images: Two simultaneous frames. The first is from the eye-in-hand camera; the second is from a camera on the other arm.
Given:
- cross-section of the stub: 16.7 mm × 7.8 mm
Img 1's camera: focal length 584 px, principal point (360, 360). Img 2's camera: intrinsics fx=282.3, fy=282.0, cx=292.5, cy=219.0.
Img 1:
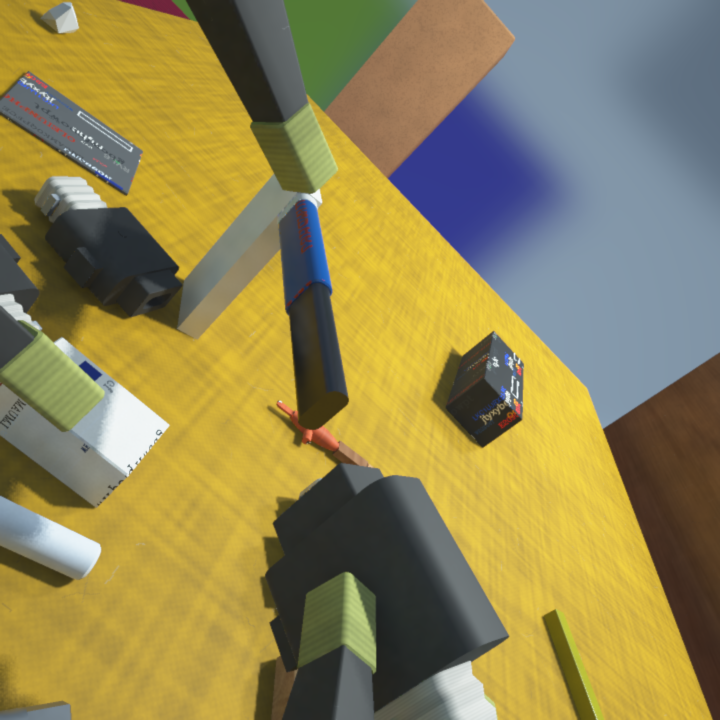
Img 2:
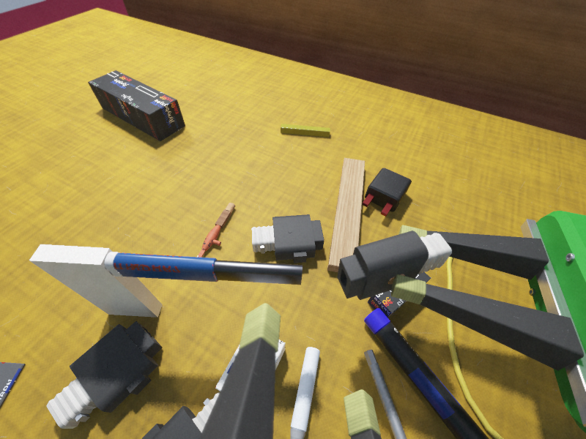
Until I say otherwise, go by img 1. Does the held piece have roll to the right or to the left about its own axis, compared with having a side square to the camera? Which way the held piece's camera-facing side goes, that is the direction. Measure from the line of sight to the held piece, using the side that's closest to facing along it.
Left
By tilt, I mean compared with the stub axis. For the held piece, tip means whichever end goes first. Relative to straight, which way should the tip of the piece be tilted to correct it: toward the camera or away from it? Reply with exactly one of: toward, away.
away
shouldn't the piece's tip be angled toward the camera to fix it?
no
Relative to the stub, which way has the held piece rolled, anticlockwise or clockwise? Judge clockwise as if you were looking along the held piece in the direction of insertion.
Clockwise
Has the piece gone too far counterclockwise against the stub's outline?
No
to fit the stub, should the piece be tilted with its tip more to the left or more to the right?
right
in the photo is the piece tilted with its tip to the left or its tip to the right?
left
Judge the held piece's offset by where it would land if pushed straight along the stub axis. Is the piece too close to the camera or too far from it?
Too far
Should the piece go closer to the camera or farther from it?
Closer
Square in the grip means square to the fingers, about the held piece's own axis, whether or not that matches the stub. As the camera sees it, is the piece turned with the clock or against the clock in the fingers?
against
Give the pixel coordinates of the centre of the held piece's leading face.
(326, 495)
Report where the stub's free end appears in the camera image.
(323, 411)
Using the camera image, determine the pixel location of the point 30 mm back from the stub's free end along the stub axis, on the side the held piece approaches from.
(335, 500)
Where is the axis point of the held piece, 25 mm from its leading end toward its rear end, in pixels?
(369, 589)
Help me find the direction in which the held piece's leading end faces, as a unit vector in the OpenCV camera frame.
[-0.42, -0.73, 0.54]
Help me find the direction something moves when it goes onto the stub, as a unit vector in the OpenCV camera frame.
[-0.14, -0.66, 0.74]
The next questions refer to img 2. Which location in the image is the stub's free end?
(301, 275)
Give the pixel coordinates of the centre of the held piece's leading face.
(343, 279)
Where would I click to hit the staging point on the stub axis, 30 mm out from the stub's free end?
(350, 277)
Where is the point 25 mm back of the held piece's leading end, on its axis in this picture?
(379, 268)
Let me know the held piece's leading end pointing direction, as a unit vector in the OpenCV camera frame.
[-0.96, 0.26, -0.14]
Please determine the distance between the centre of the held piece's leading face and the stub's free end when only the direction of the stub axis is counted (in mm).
26 mm
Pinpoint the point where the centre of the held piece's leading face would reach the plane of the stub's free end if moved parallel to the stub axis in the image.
(301, 276)
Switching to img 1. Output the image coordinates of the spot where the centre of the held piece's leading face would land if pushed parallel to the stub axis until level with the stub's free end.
(317, 417)
